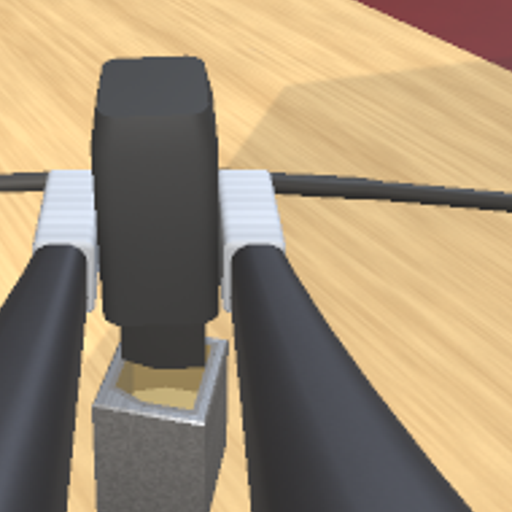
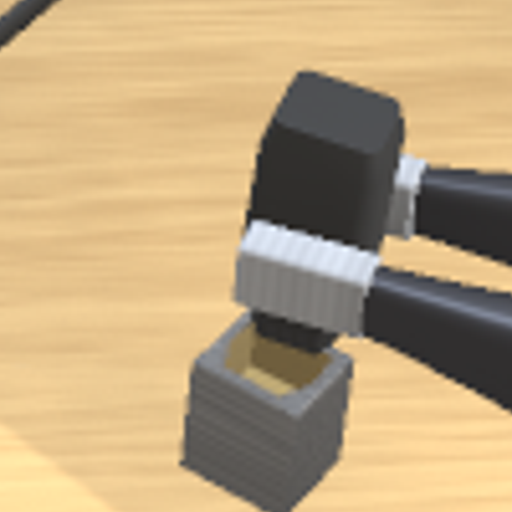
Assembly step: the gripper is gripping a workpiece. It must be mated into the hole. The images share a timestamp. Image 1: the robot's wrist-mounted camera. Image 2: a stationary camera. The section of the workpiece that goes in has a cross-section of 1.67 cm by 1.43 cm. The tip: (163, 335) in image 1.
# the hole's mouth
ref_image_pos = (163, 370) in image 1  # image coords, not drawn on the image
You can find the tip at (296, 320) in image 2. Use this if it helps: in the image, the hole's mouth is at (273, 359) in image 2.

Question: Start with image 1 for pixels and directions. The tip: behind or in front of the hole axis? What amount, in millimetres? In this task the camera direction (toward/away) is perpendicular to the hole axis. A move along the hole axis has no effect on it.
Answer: In front, 3.2 mm

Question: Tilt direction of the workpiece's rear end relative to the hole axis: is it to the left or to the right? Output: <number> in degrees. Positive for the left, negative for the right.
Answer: +1.4

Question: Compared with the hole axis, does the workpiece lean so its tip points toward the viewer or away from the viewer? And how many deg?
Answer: Away, 2.8°

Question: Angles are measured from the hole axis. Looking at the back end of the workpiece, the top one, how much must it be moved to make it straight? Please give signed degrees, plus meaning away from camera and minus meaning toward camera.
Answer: +2.8°

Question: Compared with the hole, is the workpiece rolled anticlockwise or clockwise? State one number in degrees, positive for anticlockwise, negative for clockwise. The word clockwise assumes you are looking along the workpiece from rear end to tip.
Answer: +14.0

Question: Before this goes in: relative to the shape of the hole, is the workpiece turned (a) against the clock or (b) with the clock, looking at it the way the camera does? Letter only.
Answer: a

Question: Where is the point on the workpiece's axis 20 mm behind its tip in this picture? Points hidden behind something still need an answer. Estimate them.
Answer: (159, 242)

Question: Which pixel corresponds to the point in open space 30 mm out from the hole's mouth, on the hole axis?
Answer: (161, 229)

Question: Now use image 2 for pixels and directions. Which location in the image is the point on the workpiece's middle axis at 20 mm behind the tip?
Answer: (313, 238)

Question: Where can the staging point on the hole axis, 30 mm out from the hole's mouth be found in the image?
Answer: (290, 232)

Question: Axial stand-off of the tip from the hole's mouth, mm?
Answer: 10.4 mm

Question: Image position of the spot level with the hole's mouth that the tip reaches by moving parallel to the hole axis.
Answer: (290, 364)

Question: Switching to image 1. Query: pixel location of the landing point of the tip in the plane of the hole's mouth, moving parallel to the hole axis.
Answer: (164, 382)

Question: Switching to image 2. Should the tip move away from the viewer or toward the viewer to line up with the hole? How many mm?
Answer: Away, 0.5 mm
